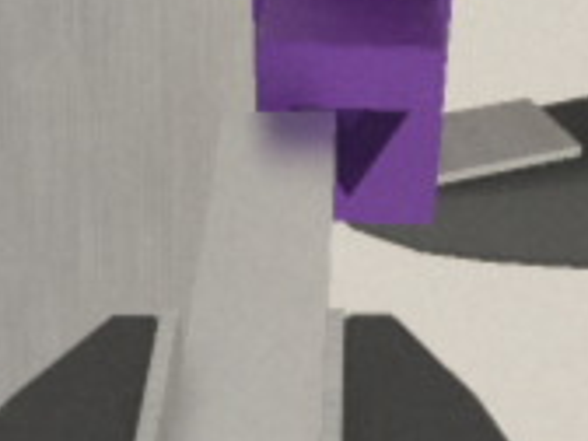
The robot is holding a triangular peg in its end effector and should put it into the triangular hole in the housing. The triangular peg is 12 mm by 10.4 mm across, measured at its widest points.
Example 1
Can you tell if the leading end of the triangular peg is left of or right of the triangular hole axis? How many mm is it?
Left, 7.4 mm
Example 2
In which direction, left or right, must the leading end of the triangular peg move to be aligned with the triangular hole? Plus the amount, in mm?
Right, 7.4 mm
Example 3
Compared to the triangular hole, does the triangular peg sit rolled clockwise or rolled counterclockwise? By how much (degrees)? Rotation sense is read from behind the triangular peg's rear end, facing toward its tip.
Counterclockwise, 2°
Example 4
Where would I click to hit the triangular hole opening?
(349, 140)
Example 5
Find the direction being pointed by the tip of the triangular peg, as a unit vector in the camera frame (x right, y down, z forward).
[-0.02, -0.67, 0.74]
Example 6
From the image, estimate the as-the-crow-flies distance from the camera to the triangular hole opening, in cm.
14.2 cm
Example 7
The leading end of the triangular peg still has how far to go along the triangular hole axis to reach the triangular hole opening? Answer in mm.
1.4 mm
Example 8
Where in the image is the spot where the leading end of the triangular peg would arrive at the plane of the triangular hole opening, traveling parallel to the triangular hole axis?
(282, 132)
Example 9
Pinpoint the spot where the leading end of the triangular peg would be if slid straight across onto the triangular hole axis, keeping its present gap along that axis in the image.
(349, 146)
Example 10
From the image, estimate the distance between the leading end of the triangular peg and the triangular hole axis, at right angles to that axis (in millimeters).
7.4 mm
